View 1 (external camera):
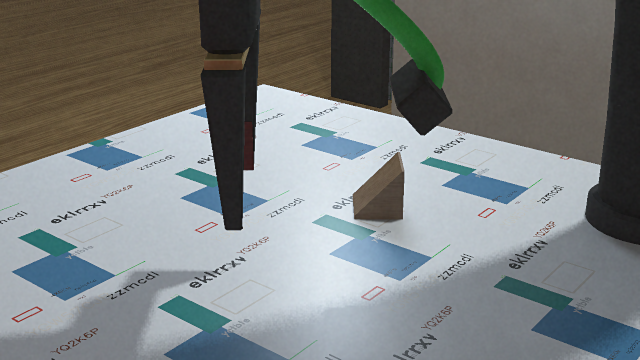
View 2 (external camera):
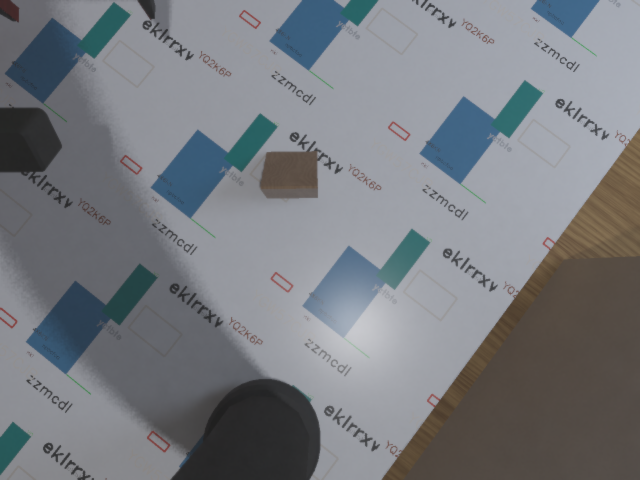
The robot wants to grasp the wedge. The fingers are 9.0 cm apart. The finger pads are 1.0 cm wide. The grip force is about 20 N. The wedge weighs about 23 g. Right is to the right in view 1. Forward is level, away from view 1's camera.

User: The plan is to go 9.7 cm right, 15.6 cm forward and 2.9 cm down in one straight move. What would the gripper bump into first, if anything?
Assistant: Nothing
